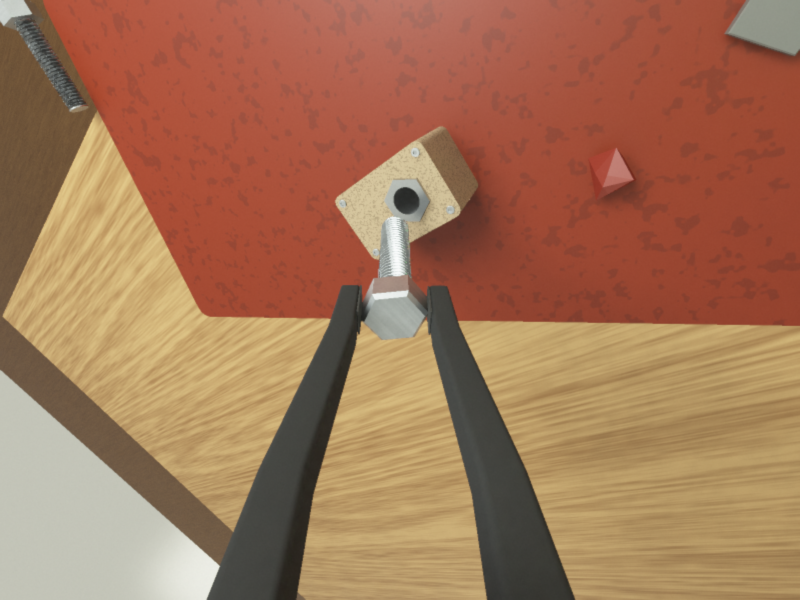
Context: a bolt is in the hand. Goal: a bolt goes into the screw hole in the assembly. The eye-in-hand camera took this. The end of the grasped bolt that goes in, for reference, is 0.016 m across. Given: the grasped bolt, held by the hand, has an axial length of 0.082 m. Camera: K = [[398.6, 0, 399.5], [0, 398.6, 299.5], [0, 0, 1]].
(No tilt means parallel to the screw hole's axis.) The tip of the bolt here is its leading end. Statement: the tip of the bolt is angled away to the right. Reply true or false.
false
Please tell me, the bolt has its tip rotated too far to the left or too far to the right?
Too far to the left.
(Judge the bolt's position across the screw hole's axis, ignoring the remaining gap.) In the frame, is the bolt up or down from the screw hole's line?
It's down from the line in the frame.
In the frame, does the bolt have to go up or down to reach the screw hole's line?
It has to go up in the frame.
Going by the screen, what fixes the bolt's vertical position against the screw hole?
Bring it higher
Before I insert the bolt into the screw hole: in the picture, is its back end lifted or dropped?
Dropped
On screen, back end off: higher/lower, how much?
Lower, 5°
